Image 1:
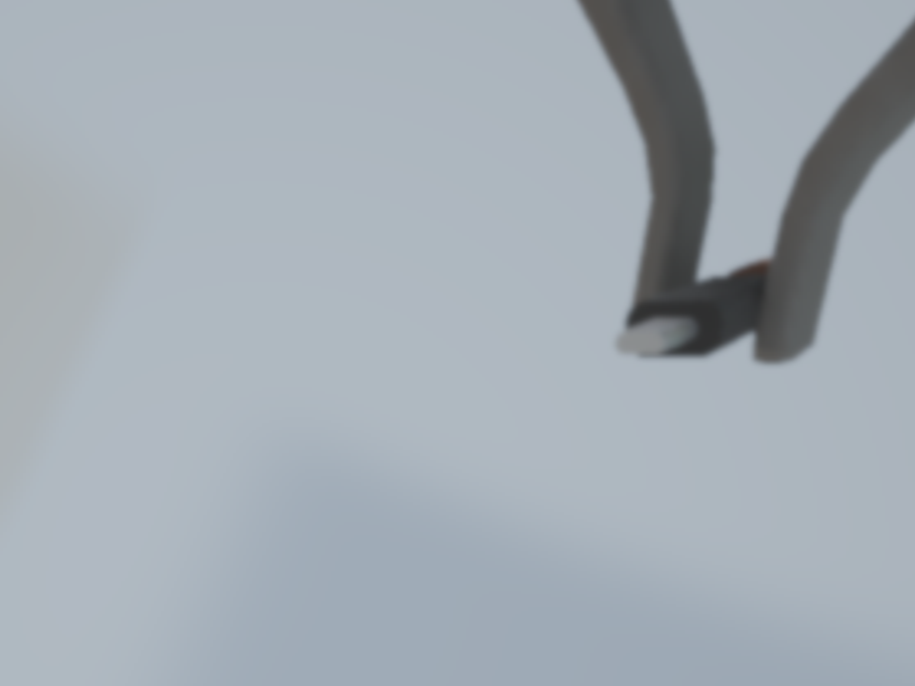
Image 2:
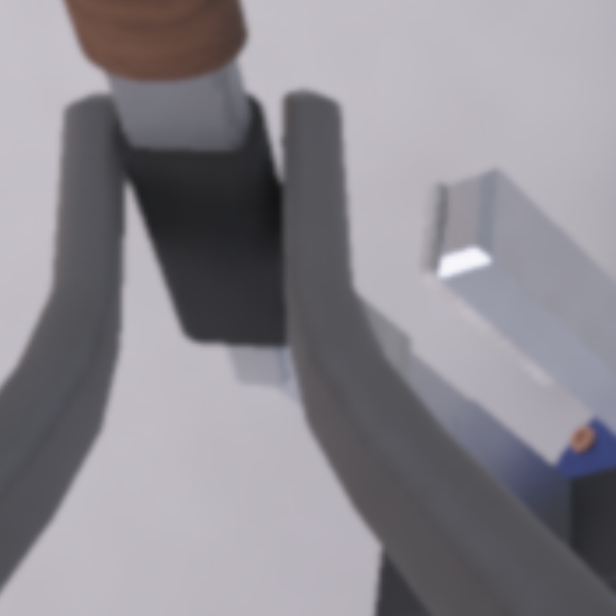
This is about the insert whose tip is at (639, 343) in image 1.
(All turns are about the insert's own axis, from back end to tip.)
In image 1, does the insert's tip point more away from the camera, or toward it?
toward
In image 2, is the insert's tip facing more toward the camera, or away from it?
away
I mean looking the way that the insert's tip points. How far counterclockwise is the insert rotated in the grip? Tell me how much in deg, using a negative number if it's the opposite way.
-10
